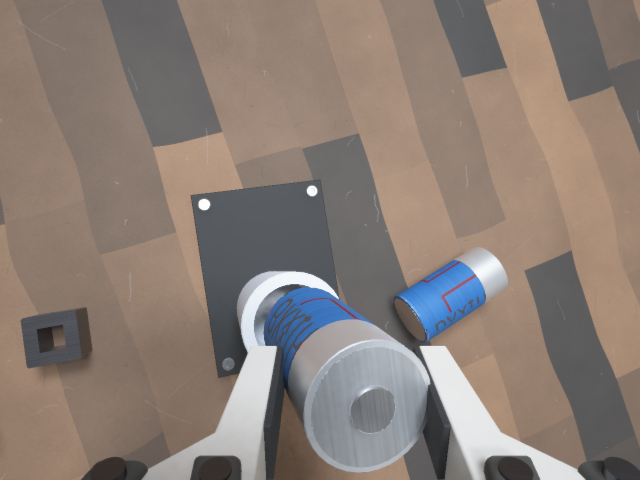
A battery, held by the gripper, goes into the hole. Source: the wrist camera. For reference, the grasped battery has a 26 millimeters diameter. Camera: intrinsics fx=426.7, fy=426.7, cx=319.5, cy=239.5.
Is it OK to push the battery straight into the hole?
No. Tilt the battery's rear end 4 degrees left and 9 degrees up in the image, pivoting on its tip. Shift the battery 1.6 mm left. Then guide it straight in.

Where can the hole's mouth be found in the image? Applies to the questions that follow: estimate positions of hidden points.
(294, 324)

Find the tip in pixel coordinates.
(306, 329)

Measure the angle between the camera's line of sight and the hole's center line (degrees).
11 degrees

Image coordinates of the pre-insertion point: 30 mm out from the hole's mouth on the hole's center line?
(312, 338)

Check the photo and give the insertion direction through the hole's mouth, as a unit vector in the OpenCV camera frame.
[-0.21, 0.07, 0.97]

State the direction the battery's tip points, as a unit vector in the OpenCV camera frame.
[-0.27, -0.09, 0.96]

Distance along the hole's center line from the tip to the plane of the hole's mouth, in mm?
Unclear when looking along the axis: about 9 to 25 mm. A look from the side would help.

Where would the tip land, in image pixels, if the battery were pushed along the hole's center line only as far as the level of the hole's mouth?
(299, 324)

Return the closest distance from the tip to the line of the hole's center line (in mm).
1.6 mm

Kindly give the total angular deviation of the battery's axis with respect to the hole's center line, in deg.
10 degrees
